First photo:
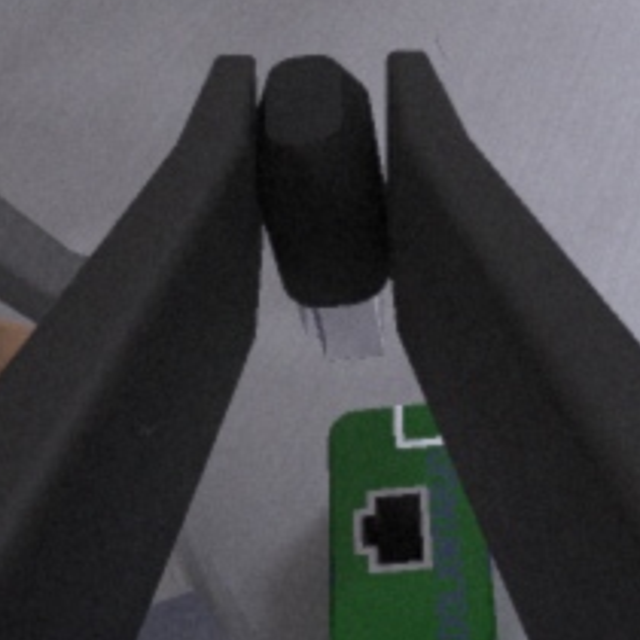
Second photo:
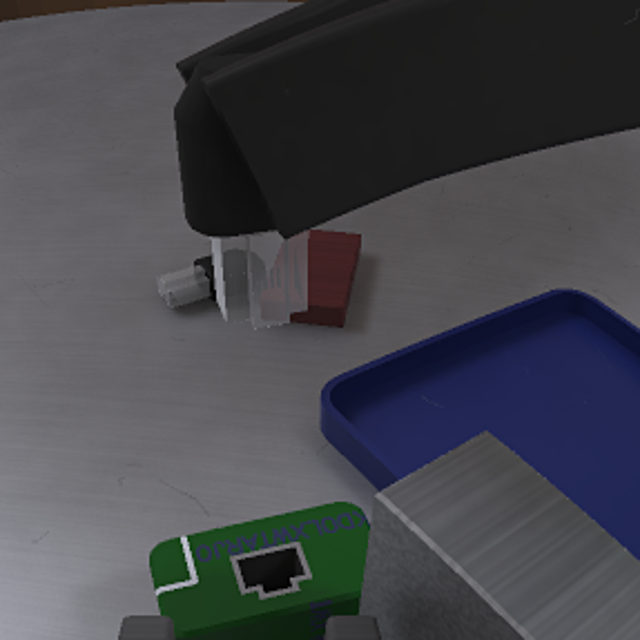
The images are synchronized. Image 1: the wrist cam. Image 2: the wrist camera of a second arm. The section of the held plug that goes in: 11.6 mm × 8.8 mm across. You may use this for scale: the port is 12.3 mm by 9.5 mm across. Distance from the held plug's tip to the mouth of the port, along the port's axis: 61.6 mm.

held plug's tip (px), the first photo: x=354, y=317
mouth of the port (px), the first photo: x=398, y=529
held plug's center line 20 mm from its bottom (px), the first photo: x=329, y=209
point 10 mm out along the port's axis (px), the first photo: x=392, y=503
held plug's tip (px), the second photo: x=261, y=305
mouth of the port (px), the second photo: x=270, y=567
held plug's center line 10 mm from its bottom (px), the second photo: x=259, y=245
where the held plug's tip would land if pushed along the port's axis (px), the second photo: x=271, y=564
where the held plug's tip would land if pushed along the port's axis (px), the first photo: x=403, y=530
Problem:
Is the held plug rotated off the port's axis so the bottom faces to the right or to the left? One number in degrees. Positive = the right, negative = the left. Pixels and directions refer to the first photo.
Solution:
0
